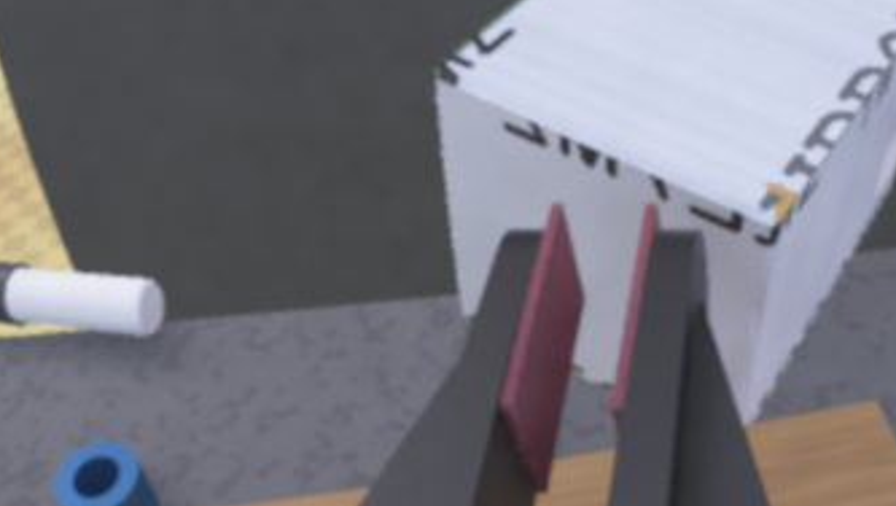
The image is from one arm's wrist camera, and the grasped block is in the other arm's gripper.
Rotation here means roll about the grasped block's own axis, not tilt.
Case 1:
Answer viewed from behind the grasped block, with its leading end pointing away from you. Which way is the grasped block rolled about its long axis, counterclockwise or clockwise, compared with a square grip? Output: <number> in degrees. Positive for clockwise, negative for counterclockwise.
-7
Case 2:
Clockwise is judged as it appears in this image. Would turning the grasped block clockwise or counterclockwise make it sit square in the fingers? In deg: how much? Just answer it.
7° counterclockwise
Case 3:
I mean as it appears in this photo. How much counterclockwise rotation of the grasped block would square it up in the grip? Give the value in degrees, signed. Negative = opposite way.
7
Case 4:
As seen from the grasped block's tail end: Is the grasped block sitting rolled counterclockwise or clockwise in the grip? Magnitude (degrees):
7° counterclockwise
